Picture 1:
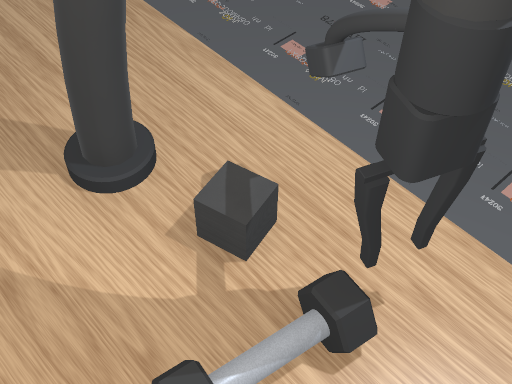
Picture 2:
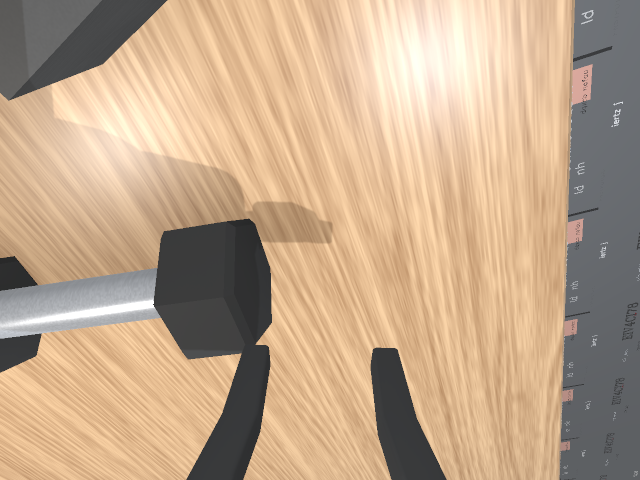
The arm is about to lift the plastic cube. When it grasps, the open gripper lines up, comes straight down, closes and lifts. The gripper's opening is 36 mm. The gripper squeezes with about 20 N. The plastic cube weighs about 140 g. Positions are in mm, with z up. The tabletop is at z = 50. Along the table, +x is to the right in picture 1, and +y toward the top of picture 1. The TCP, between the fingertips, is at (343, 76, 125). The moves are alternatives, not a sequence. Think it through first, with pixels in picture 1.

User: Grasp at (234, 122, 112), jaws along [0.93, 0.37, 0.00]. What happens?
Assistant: Open fingertips: (230, 220) and (271, 208)
Their height above the table: 62 mm
Way in: clear.
Between the pads: nothing. They close 8 mm short of it.
Answer: The fingers miss it, and close on air.

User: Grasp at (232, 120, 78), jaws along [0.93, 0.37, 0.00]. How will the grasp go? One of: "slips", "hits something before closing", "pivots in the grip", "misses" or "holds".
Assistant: Open fingertips: (229, 246) and (268, 233)
Their height above the table: 28 mm
Way in: clear.
The fingers overlap it by 25 mm from their tips.
They meet a corner or a slope.
That's too steep for friction to hold.
Answer: slips
